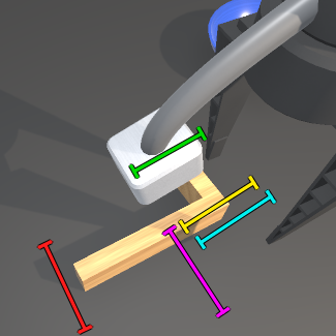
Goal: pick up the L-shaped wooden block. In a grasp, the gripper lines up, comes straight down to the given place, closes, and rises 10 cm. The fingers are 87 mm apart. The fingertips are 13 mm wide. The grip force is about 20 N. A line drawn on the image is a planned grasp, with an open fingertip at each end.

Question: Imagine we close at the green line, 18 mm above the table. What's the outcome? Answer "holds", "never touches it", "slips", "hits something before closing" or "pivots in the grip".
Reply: holds
